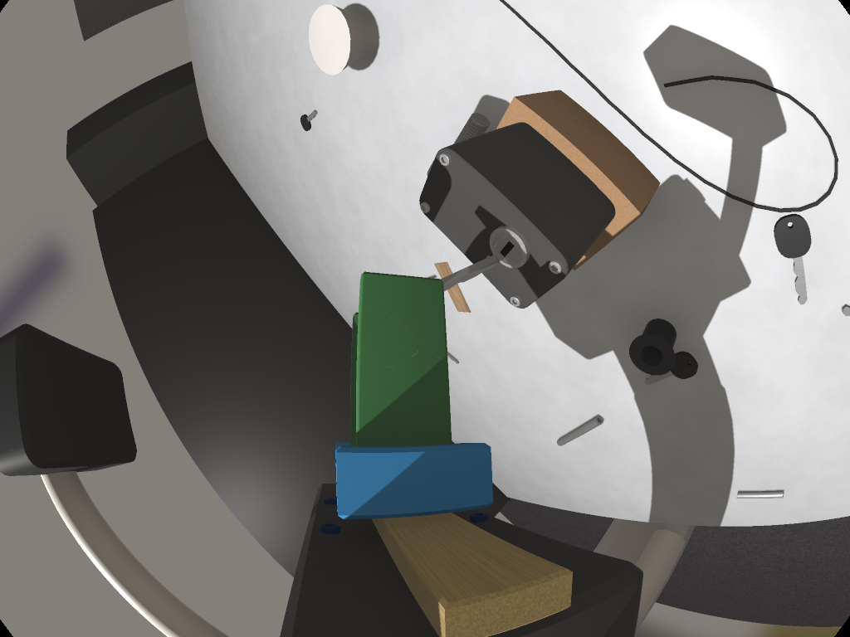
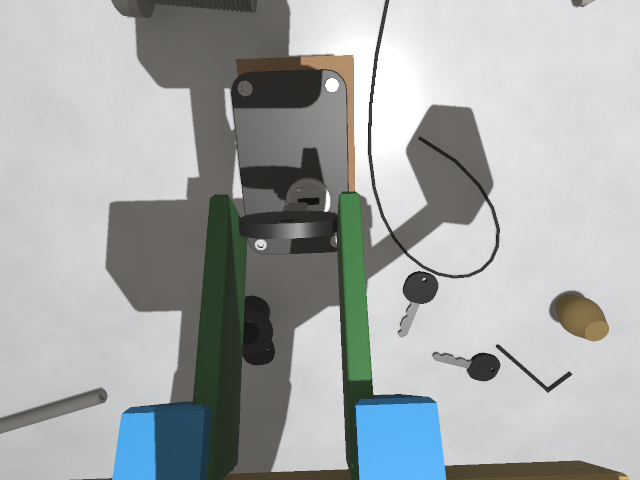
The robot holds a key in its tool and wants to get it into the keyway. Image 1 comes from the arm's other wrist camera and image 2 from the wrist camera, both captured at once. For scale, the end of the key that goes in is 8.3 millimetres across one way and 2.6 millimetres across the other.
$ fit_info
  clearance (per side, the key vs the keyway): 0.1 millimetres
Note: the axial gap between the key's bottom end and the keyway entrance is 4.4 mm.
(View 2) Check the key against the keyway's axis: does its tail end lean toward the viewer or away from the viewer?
Toward

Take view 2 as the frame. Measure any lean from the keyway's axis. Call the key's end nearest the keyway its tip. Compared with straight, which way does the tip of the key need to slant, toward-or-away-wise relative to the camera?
Toward the camera

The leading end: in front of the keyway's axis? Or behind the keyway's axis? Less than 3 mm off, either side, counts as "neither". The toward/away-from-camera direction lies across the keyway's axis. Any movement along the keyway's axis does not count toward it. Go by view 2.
neither

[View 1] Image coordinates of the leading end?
(496, 260)

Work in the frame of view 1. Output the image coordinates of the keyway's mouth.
(507, 249)

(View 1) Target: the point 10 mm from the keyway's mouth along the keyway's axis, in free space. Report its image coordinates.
(492, 261)

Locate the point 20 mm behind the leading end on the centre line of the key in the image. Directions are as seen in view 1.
(458, 278)

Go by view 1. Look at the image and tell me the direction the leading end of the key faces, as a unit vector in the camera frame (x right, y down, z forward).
[0.81, -0.41, 0.42]

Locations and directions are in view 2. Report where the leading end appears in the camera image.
(296, 205)

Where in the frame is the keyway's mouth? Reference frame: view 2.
(308, 201)

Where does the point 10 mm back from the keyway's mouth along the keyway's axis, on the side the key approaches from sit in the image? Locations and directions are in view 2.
(307, 209)

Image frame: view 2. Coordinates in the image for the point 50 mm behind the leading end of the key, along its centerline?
(288, 225)

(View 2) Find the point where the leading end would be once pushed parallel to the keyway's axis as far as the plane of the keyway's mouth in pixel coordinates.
(297, 202)

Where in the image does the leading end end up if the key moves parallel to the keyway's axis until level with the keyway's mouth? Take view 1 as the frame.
(502, 255)
